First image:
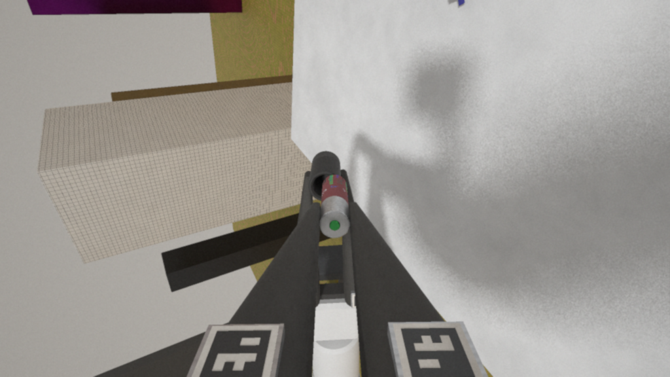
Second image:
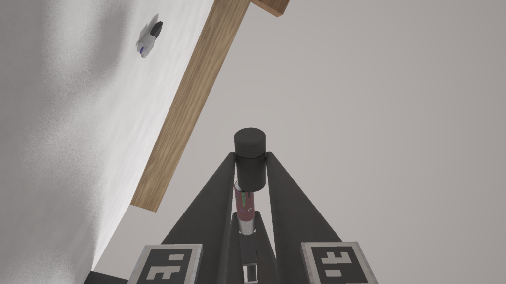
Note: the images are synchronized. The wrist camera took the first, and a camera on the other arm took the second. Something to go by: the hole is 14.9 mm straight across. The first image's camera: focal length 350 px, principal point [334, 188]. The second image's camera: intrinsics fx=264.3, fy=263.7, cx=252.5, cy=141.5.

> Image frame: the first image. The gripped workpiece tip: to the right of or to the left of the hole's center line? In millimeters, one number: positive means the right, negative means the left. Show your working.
Leading end at [334, 185], hole at [324, 186]
Gap along the axis ≈ 4.1 mm
Pushed straight in, it lands at [334, 183]
Its miss has a component of 9.7 px to the right
Scale that way ≈ 1.65 px/mm
Offset = 9.7 / 1.65 = 5.9 mm
Final answer: 5.9

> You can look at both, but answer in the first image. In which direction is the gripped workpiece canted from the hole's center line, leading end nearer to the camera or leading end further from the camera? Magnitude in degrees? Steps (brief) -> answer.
Leading end at [334, 185]
50 mm back along its center line: [334, 224]
If it were straight, that would be at [335, 229]
The difference has a component of 4.2 px nearer to the camera
At about 1.88 px/mm, that's 4.2 / 1.88 = 2.2 mm
Its back end leans asin(2.2 / 50) = 3° that way, so its leading end points further from the camera
Final answer: further, 3 deg

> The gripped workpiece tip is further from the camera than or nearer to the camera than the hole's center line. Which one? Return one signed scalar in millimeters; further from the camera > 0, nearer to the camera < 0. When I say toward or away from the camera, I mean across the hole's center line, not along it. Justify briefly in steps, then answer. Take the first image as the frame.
The first image: leading end at [334, 185], hole at [324, 186]
The second image: leading end at [243, 185], hole at [251, 182]
Let g be the gap along the axis, d the offset away from the first image's camera, and s the offset to the right in the first image
s ≈ 5.9 mm
In the first image it looks -0.8 mm out along the axis: 0.4 g + 0.91 d - 0.03 s = -0.8
In the second image it looks 1.6 mm out along the axis: 0.74 g + 0.67 d + 0.03 s = 1.6
Solving: g = 4.2 mm, d = -2.5 mm
Final answer: -2.5
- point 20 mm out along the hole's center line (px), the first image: [324, 201]
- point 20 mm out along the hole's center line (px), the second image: [252, 202]
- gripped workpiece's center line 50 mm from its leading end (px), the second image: [247, 227]
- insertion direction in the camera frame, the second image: [-0.03, -0.84, -0.55]
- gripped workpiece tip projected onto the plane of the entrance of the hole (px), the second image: [243, 180]
